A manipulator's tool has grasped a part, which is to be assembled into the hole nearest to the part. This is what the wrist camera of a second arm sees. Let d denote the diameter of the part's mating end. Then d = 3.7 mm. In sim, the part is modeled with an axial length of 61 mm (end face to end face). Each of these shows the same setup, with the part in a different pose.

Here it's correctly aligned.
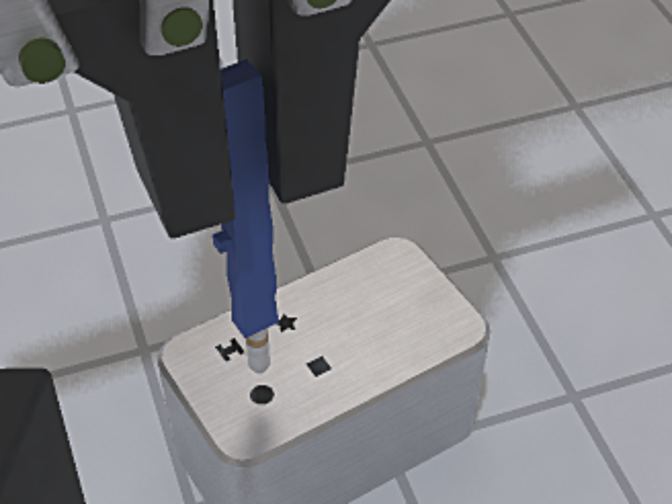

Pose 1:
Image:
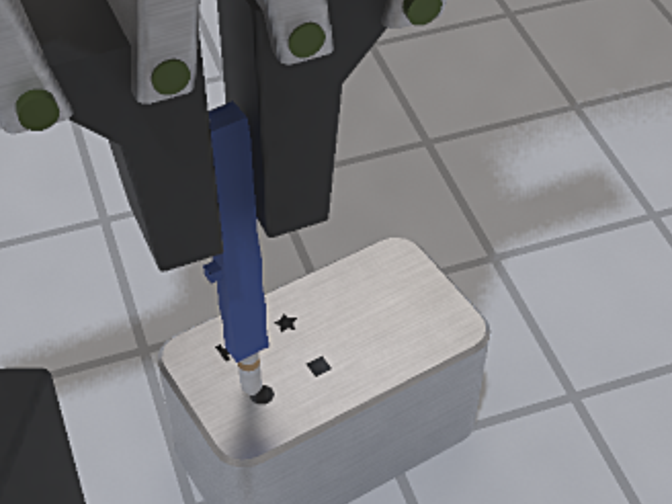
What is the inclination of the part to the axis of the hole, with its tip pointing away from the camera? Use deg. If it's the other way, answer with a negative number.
+0.1
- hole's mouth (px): (262, 394)
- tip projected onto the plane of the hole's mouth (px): (252, 391)
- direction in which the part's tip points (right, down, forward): [0.02, 0.61, 0.79]
